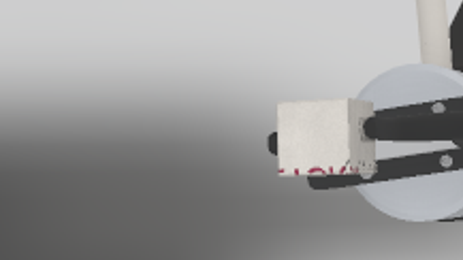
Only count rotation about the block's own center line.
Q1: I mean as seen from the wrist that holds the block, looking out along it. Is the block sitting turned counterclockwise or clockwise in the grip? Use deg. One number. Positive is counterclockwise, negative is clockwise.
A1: +6.0
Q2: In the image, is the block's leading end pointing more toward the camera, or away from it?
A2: Toward
